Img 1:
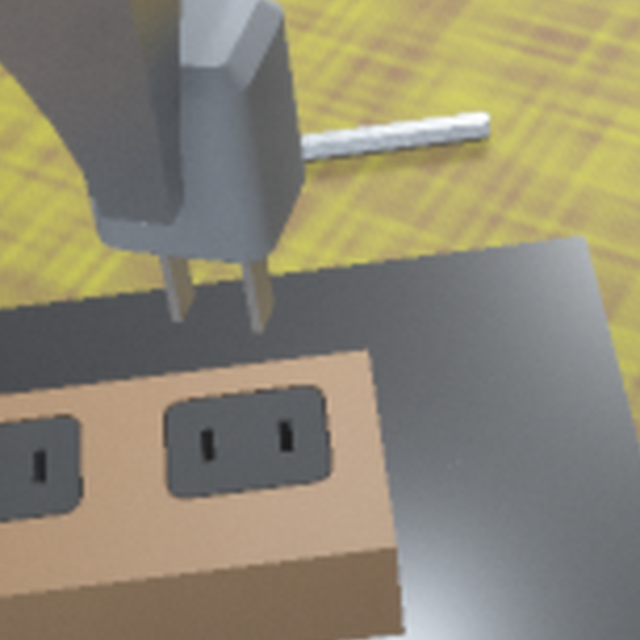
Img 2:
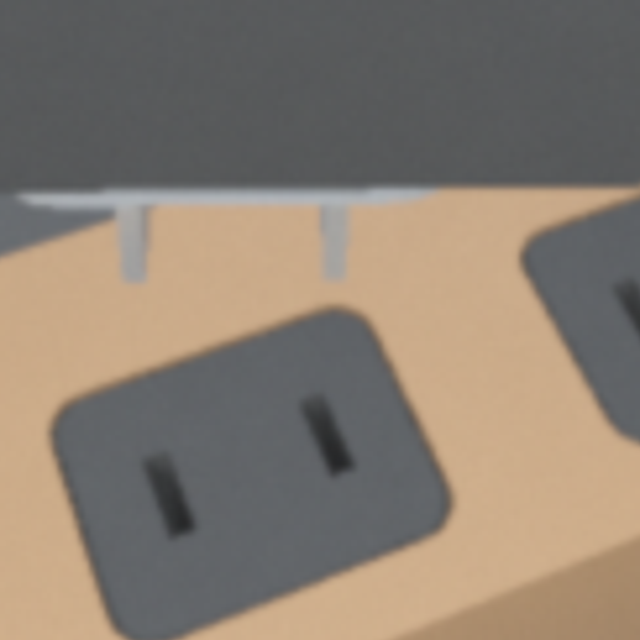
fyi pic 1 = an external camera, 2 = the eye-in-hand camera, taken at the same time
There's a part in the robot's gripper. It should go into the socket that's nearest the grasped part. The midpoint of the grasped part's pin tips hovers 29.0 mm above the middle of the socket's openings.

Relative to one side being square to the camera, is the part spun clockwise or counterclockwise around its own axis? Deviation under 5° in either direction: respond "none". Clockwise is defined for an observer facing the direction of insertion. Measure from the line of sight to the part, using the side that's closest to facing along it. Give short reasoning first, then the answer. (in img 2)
Across its tip, its midline runs from (125, 244) to (344, 242)
Square to the camera, that would run from (125, 247) to (344, 239)
So it's rolled about 2° clockwise
Answer: none
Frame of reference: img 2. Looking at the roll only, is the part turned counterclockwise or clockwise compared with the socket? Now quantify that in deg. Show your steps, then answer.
Across its tip, its midline runs from (125, 244) to (344, 242)
Matched to the socket, that would run from (130, 278) to (336, 209)
So it's rolled about 21° clockwise
Answer: Clockwise, 21°
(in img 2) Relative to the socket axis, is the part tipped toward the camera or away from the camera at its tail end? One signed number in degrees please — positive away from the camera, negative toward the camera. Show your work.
If it were straight, the part would be seen about 35° from end-on
It's seen about 32° from end-on
Its tail end leans 35 - 32 = 3° toward the camera, so its tip points away from the camera
Answer: -3
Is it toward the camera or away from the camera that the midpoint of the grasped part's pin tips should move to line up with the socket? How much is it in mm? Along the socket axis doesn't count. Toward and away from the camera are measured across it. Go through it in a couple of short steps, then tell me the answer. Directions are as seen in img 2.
Img 2: tip at (235, 243), socket at (248, 464)
Img 1: tip at (223, 315), socket at (246, 440)
Let g be the gap along the axis, d the offset away from img 2's camera, and s the offset to the right in img 2
s ≈ 0.1 mm
In img 2 it looks 13.8 mm out along the axis: 0.48 g + 0.88 d = 13.8
In img 1 it looks 19.2 mm out along the axis: 0.66 g - 0.7 d + 0.26 s = 19.2
Solving: g = 28.9 mm, d = -0.1 mm
Answer: Away, 0.1 mm
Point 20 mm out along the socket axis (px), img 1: (231, 355)
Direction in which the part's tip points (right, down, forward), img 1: [0.10, 0.71, 0.70]
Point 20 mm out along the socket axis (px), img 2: (238, 318)
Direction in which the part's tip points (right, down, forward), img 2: [-0.05, 0.69, 0.73]
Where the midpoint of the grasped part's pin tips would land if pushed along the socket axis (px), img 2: (251, 464)
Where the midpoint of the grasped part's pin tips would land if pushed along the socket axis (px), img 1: (246, 440)
